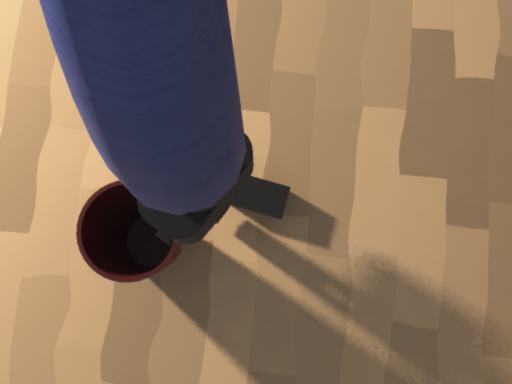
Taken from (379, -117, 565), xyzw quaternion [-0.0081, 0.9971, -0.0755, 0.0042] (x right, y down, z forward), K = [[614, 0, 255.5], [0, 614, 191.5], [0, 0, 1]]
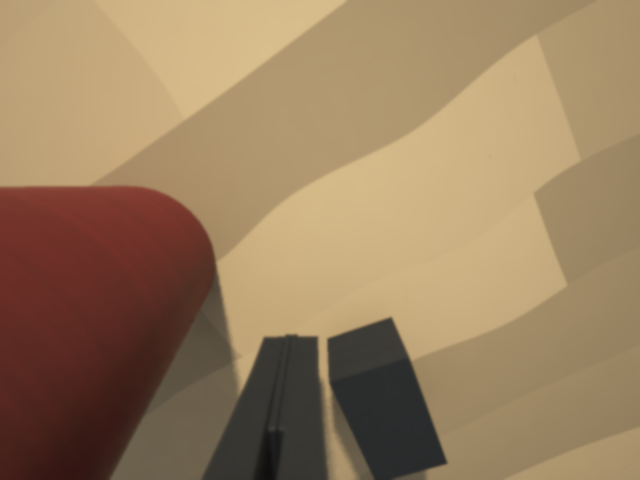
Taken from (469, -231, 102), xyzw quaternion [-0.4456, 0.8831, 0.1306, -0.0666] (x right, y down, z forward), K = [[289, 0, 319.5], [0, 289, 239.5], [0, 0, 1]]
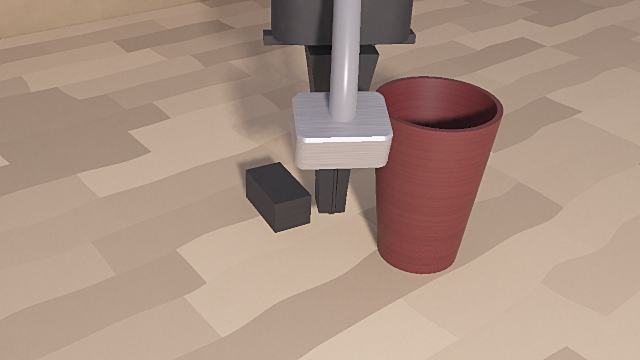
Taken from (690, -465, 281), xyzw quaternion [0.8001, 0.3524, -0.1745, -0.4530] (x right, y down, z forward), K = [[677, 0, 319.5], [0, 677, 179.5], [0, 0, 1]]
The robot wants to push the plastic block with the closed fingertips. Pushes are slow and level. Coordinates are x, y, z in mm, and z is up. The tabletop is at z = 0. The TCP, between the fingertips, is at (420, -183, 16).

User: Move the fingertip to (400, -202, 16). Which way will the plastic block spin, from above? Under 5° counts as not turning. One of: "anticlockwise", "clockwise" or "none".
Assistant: clockwise

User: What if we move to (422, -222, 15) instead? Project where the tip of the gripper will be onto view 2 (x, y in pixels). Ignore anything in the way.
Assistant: (381, 290)

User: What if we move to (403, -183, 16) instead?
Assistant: (320, 386)

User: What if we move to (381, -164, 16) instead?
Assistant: (314, 447)

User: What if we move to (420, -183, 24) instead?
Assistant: (290, 370)
